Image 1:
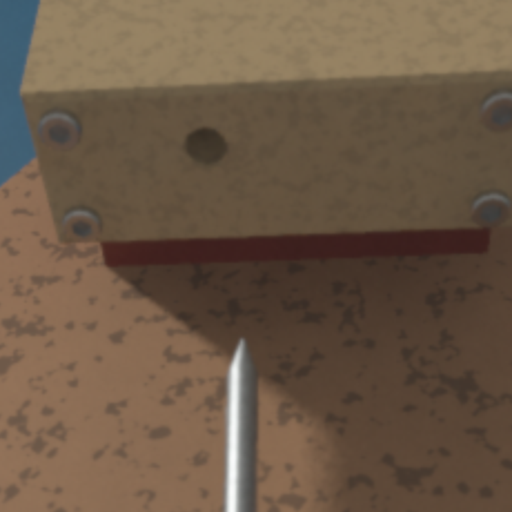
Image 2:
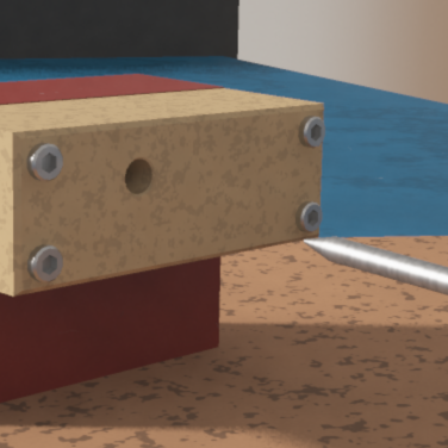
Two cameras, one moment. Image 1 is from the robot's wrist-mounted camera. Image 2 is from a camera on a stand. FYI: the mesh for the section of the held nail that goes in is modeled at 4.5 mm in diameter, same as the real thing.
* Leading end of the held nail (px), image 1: (243, 341)
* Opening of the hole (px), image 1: (206, 148)
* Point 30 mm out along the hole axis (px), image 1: (196, 274)
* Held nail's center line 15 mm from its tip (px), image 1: (242, 419)
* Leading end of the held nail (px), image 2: (305, 241)
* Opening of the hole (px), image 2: (140, 176)
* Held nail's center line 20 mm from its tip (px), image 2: (391, 265)
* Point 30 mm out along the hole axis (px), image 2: (252, 201)
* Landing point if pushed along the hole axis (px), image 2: (165, 208)
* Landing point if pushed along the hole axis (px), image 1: (250, 182)

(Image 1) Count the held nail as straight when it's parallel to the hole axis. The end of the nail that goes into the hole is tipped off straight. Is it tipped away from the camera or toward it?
toward

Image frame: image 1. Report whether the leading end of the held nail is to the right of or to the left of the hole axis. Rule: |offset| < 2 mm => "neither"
Right

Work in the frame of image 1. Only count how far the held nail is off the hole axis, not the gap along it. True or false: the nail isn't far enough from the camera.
False

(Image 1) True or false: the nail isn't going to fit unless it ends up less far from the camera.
True

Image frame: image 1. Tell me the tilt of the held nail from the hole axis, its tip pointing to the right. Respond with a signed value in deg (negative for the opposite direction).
-1

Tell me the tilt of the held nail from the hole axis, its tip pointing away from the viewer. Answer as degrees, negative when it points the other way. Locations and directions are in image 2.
-1
